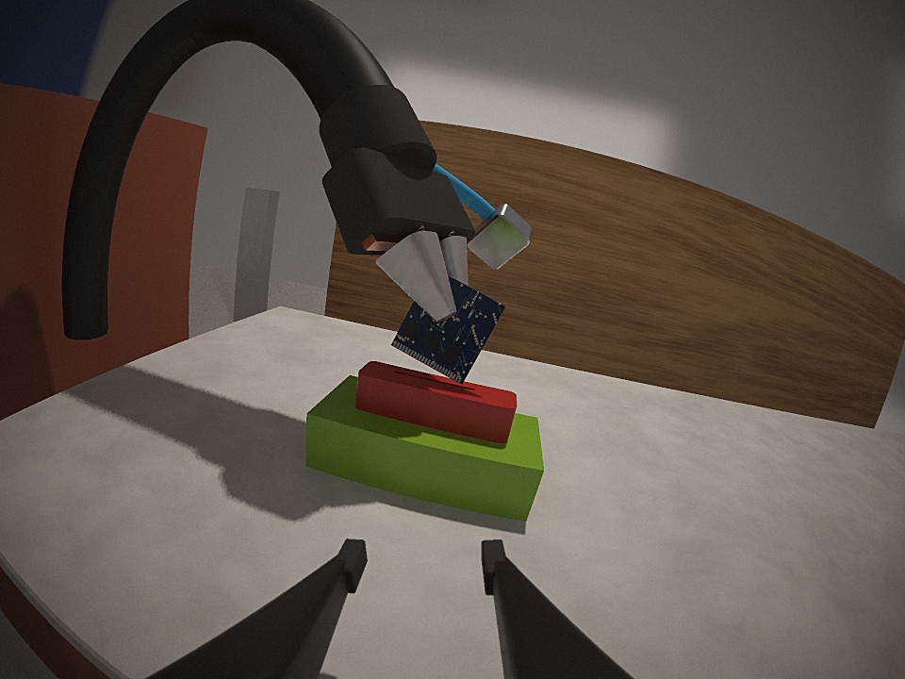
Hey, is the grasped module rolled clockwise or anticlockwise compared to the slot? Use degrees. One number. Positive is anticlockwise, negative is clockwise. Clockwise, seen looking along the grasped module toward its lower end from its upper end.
1
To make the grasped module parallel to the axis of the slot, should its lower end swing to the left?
no
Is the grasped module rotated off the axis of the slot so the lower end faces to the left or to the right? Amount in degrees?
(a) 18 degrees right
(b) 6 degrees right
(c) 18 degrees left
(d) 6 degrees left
c
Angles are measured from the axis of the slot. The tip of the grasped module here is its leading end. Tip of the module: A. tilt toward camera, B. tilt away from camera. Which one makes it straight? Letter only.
B
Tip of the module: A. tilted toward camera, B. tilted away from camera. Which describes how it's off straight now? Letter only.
A
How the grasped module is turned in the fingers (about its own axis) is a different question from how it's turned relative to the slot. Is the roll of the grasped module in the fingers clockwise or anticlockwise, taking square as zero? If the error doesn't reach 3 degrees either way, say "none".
anticlockwise
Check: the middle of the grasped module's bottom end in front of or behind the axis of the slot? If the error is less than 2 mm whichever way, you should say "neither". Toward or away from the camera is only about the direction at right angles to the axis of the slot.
neither
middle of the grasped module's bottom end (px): (426, 364)
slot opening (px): (433, 380)
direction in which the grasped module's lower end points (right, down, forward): [-0.48, 0.87, 0.10]
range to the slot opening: 25.5 cm
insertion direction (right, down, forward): [-0.18, 0.95, 0.25]
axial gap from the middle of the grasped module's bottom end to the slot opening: 10 mm
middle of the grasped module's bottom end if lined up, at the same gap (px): (436, 366)
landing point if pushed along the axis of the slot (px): (423, 379)
